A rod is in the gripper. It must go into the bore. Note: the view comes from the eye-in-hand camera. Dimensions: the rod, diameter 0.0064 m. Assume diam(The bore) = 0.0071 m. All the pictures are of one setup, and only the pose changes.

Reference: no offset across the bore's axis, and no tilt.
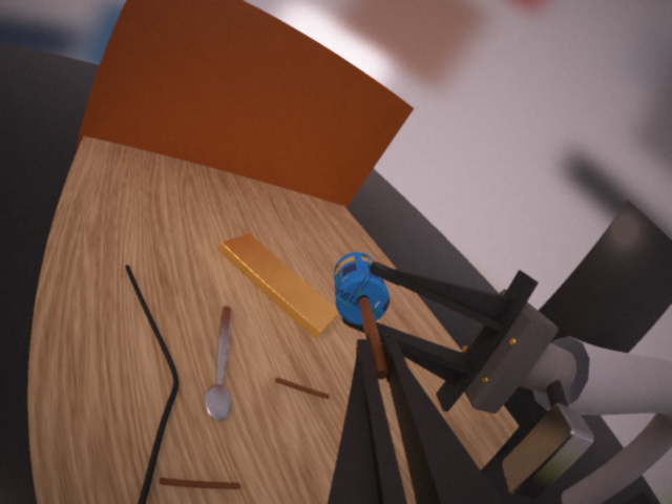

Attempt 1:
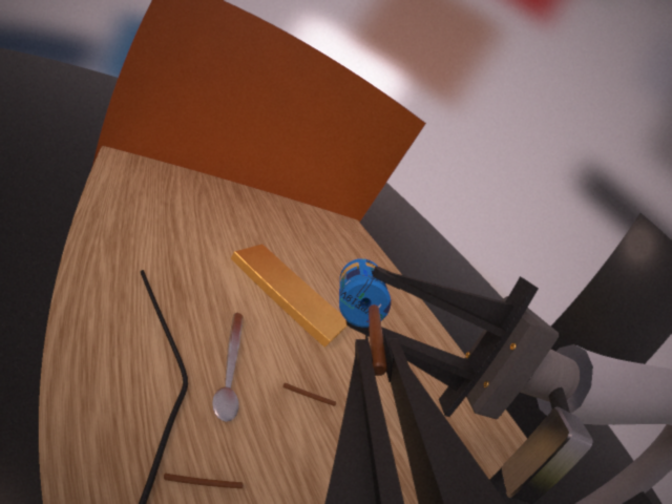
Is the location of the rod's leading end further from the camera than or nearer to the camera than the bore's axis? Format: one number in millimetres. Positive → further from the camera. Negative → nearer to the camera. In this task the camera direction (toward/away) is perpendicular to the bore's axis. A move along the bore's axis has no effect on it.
1.2

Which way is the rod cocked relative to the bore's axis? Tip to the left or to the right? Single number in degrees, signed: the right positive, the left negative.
3

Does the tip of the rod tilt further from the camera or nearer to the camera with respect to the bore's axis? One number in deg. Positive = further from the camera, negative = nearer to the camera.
4

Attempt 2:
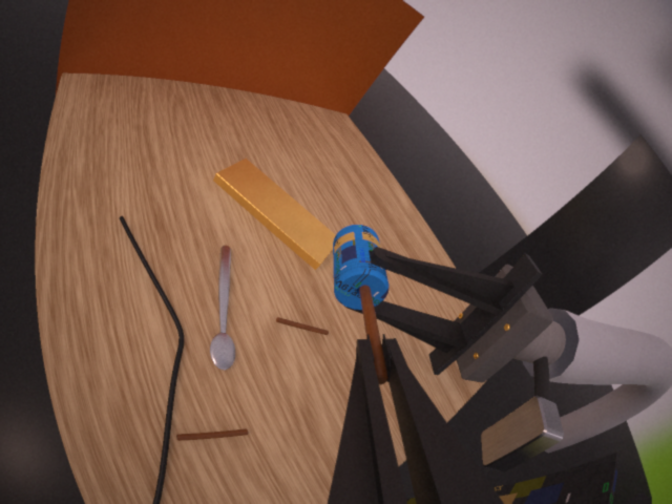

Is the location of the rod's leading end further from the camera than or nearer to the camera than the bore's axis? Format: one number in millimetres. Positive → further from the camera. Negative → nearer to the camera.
-1.7

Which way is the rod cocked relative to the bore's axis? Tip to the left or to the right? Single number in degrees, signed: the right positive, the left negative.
-2

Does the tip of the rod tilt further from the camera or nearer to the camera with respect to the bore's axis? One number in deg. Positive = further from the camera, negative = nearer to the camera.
9

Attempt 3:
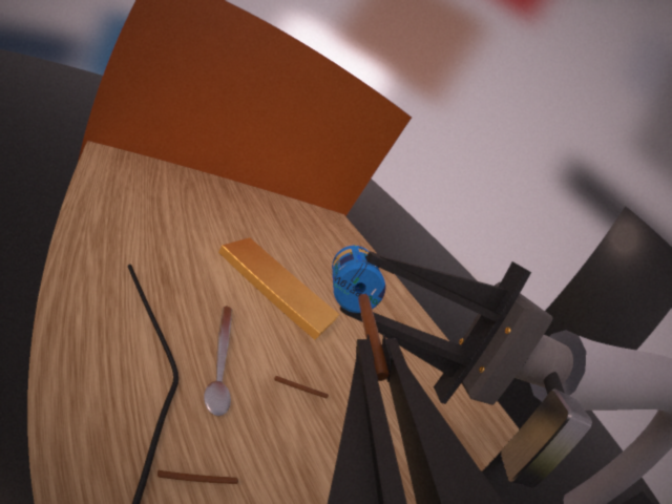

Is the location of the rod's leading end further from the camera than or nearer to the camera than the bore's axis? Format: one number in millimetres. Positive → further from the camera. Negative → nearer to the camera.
2.6

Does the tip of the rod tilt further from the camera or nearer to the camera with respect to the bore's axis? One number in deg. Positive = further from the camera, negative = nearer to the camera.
-5

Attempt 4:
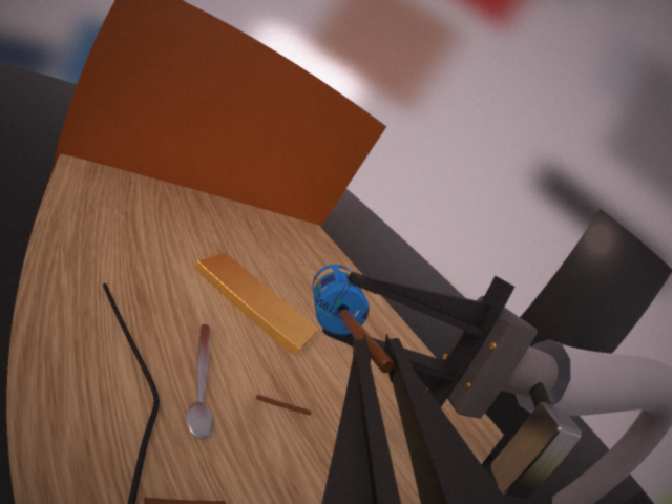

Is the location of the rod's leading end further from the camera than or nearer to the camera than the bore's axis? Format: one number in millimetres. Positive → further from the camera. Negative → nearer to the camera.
1.5

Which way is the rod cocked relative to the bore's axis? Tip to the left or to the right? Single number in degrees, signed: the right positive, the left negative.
-8

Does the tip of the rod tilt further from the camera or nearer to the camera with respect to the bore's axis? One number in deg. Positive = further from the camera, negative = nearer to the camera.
3

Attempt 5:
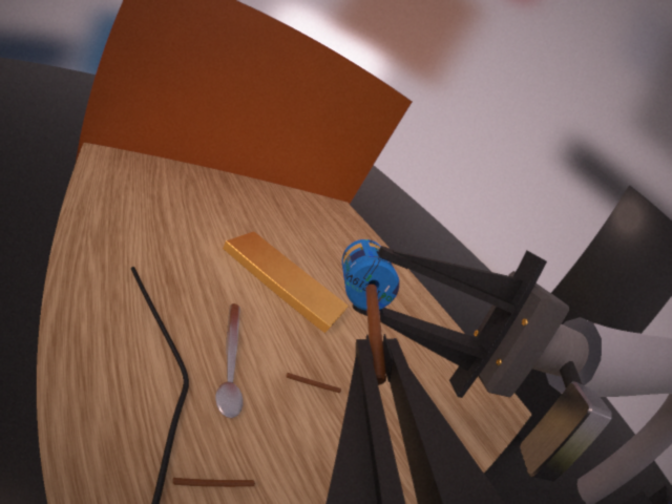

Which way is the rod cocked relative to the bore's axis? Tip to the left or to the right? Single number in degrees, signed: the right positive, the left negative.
7

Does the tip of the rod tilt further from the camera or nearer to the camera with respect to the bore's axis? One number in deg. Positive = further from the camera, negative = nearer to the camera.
-8

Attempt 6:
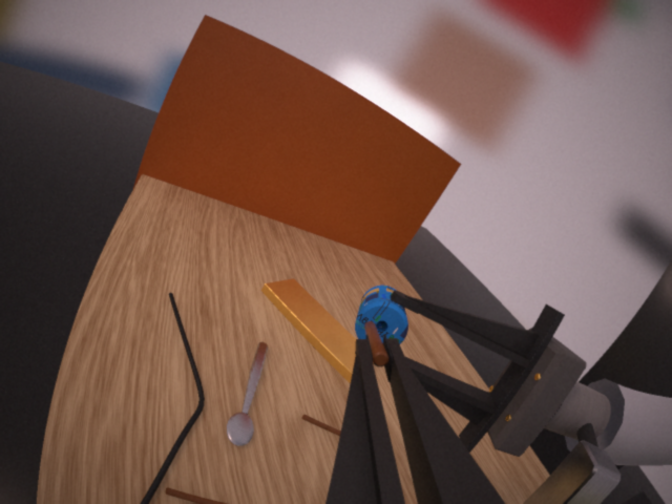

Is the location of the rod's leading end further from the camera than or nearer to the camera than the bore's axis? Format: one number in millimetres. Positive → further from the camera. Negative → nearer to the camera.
0.5

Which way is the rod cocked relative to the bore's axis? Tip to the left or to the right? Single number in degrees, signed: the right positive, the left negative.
-5

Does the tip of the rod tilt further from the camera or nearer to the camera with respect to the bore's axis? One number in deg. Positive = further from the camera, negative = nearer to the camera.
8

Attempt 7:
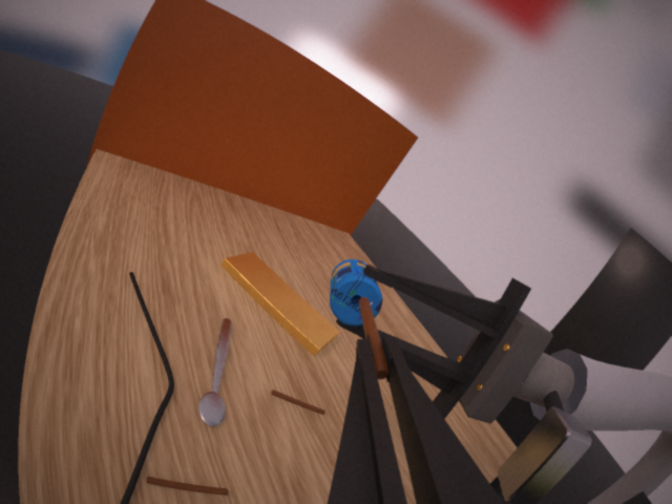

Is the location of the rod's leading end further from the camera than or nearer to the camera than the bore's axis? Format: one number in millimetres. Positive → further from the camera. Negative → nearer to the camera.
-0.8

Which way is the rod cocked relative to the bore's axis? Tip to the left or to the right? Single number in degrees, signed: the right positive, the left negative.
0

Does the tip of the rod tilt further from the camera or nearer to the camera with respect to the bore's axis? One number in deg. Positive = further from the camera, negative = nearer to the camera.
-6
